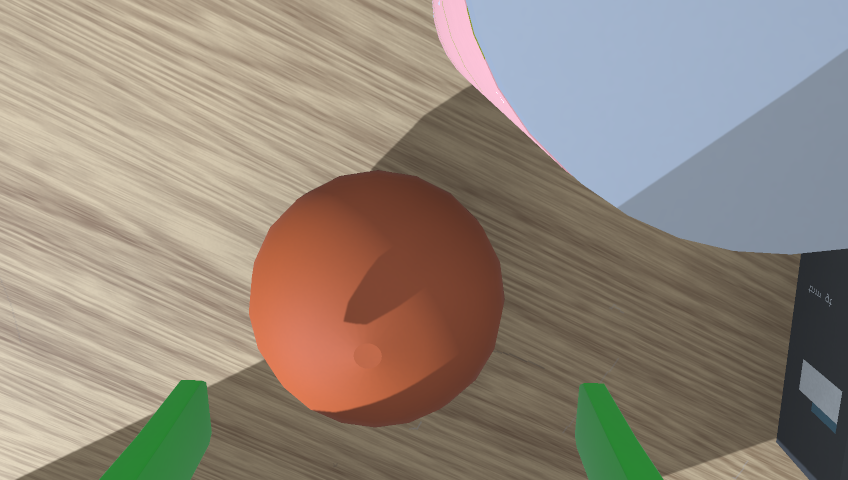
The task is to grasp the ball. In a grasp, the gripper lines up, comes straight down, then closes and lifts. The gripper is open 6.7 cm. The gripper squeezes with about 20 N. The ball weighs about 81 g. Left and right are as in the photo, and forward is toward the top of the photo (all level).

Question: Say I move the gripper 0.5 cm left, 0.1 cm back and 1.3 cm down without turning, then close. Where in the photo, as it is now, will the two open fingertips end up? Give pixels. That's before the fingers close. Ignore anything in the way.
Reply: (203, 375) and (534, 377)

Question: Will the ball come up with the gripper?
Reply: No.
